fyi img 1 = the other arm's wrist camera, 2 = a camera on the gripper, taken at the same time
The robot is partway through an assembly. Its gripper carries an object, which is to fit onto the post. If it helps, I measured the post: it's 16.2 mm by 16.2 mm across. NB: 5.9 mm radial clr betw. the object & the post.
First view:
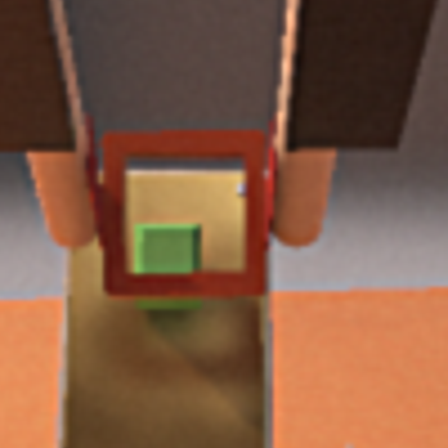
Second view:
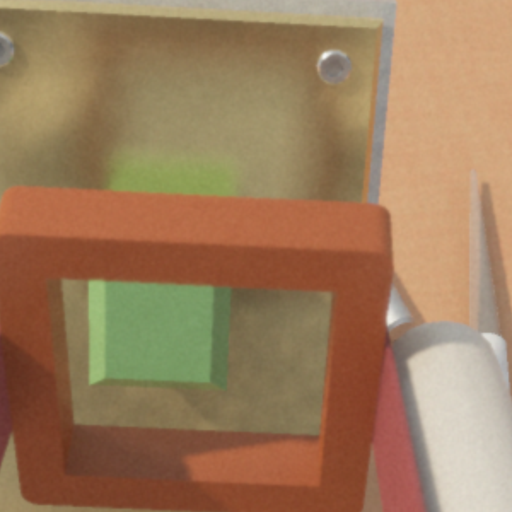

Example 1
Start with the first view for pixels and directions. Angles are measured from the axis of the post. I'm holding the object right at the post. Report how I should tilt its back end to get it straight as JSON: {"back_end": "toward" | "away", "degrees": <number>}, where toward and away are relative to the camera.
{"back_end": "away", "degrees": 17}
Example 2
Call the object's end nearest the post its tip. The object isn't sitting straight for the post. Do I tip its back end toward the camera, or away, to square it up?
Away
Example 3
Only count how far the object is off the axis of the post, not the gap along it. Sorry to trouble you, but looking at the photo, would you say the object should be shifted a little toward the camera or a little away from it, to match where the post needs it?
toward
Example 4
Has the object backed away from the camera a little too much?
Yes
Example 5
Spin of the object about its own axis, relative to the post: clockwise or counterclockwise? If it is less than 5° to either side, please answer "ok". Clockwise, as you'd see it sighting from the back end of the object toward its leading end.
ok
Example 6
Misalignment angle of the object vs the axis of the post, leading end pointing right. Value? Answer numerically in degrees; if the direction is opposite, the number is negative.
+2
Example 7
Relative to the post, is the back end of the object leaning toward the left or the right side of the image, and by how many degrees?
Toward the left side, 2 degrees
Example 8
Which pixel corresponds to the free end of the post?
(166, 250)
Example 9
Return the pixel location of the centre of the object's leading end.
(185, 217)
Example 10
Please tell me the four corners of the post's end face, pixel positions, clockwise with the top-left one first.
(142, 227), (192, 228), (191, 274), (141, 273)
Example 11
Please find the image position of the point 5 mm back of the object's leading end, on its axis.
(184, 214)
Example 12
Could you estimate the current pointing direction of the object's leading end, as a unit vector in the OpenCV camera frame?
[0.05, 0.05, 1.00]
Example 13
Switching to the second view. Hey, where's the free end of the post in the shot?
(158, 332)
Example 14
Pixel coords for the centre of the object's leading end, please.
(197, 338)
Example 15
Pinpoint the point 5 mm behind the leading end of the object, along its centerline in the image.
(194, 370)
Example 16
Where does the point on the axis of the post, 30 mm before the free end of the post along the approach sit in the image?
(139, 464)
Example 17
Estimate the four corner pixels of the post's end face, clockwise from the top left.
(104, 281), (213, 286), (210, 382), (105, 378)
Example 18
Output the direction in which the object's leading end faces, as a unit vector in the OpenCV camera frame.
[0.01, -0.69, 0.72]
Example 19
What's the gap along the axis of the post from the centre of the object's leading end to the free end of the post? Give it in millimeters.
10.1 mm
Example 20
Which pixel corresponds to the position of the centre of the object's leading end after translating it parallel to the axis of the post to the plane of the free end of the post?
(200, 300)
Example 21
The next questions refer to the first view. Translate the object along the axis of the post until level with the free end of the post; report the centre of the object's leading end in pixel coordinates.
(186, 235)
